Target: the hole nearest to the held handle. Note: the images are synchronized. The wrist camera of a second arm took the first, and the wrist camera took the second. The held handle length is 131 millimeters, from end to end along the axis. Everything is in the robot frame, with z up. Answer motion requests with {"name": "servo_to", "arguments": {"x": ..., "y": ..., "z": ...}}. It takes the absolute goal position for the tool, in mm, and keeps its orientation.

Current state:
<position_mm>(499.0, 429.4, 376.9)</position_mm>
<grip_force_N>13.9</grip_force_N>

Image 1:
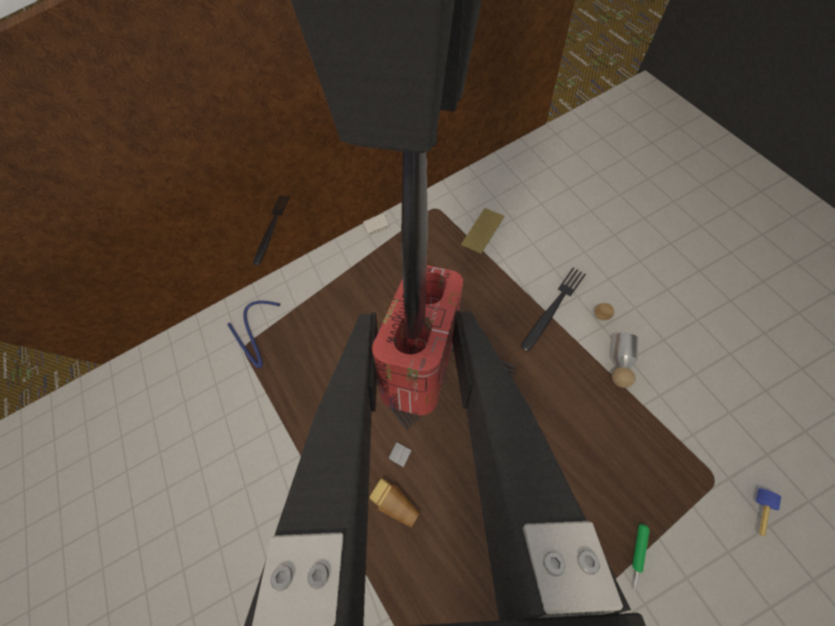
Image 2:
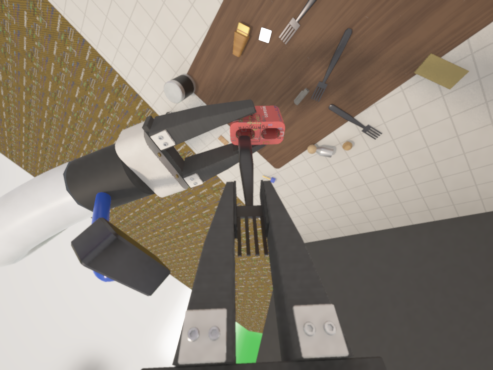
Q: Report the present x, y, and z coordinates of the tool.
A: (499.0, 429.4, 376.9)
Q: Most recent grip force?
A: 13.9 N
